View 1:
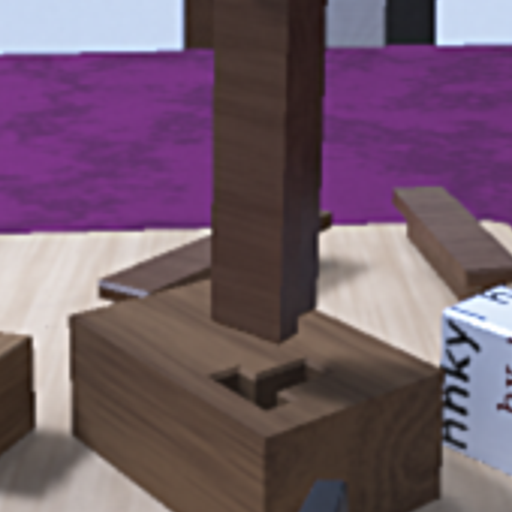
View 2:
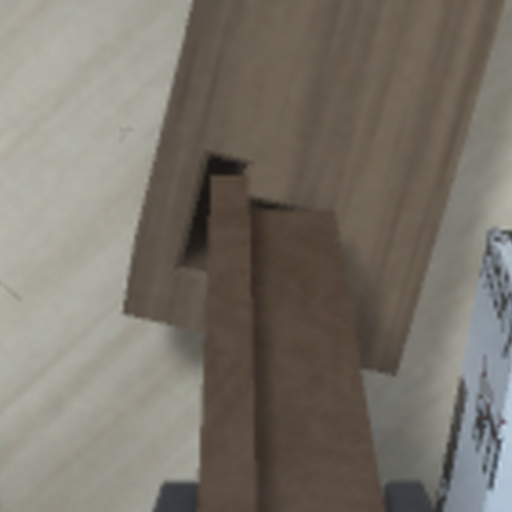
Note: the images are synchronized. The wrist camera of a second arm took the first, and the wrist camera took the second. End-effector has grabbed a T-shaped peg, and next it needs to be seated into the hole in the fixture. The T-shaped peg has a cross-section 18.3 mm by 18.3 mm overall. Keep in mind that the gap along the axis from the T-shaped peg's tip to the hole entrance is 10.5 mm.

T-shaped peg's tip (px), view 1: (274, 321)
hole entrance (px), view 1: (279, 378)
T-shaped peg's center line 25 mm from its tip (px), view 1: (277, 205)
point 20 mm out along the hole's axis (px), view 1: (279, 285)
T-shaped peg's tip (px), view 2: (273, 230)
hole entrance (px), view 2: (253, 227)
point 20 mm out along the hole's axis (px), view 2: (255, 280)
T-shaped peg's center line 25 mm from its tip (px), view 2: (277, 308)
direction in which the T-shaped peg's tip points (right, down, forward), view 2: [0.00, -0.25, 0.97]
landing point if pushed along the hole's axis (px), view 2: (271, 204)
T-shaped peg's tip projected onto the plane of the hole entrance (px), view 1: (274, 369)

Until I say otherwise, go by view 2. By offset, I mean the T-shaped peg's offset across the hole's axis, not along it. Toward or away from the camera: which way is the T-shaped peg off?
Toward the camera

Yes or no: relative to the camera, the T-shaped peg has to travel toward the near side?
No

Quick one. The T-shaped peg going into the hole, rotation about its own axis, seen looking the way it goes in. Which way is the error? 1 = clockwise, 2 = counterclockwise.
2

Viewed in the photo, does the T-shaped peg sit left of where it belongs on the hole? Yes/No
No

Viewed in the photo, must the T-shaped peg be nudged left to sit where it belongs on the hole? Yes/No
Yes

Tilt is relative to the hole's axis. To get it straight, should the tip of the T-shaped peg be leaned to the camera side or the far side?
Lean it 2° to the far side.

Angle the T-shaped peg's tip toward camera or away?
away
